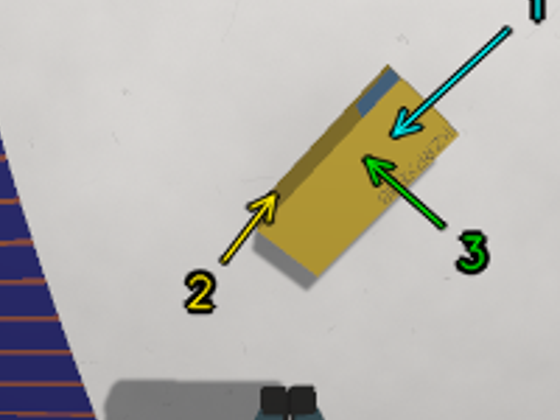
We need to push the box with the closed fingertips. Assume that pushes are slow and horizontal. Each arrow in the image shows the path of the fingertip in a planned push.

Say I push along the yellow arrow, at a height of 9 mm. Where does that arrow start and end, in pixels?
From (224, 260) to (273, 196)

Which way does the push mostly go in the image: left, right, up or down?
up

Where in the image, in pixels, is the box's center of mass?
(353, 170)

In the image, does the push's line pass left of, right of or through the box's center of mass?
Left of it

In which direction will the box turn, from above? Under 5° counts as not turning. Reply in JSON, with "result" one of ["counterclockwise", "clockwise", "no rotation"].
{"result": "clockwise"}
